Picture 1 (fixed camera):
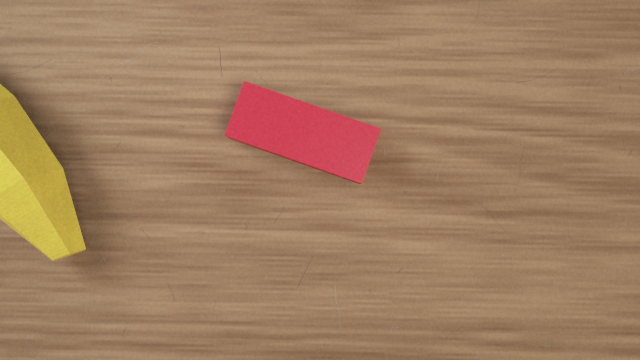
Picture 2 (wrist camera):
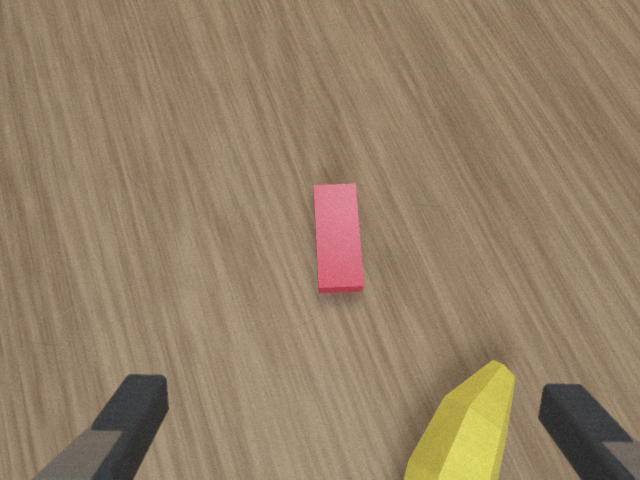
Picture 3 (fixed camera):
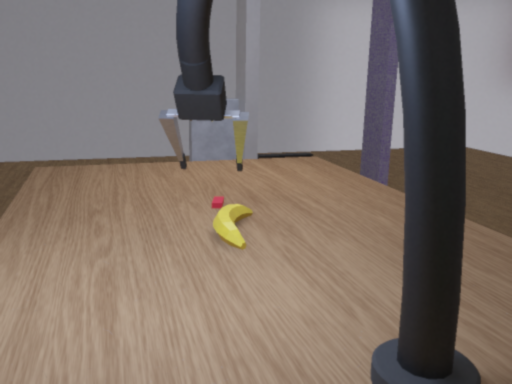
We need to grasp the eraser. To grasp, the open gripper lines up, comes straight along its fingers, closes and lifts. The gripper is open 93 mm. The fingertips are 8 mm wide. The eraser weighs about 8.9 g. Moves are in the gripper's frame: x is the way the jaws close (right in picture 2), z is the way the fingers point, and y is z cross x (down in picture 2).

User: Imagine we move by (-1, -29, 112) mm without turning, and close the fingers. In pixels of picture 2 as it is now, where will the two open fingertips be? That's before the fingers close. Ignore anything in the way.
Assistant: (238, 198) and (439, 203)

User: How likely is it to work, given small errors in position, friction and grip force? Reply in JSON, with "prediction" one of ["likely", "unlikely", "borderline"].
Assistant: {"prediction": "unlikely"}

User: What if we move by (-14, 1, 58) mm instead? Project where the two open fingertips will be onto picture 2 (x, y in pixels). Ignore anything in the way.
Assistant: (180, 303) and (432, 309)

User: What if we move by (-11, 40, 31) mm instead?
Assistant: (172, 444) and (449, 450)
